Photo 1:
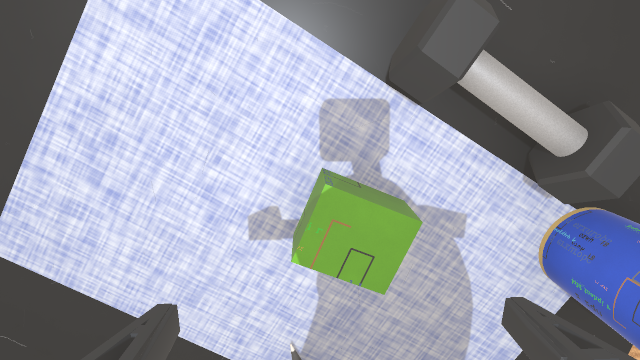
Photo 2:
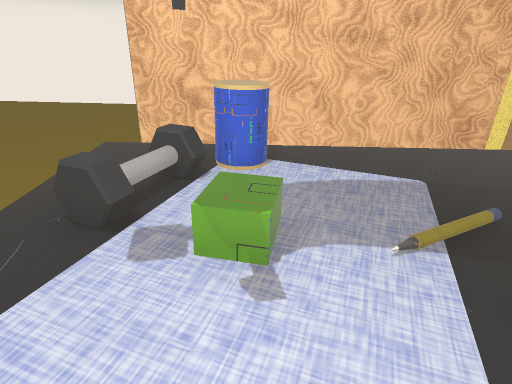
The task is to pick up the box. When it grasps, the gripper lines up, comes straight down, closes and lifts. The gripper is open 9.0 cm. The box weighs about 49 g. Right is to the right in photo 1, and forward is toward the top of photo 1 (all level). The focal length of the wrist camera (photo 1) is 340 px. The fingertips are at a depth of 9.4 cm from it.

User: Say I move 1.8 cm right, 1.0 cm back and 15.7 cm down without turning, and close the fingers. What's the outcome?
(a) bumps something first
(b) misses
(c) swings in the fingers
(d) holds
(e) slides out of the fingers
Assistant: e
